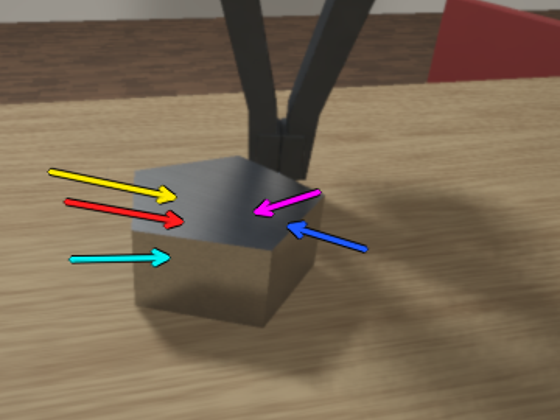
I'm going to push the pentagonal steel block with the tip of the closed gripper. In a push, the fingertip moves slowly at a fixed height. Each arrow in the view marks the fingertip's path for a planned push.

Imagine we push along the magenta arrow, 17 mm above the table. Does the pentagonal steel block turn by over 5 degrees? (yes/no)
no
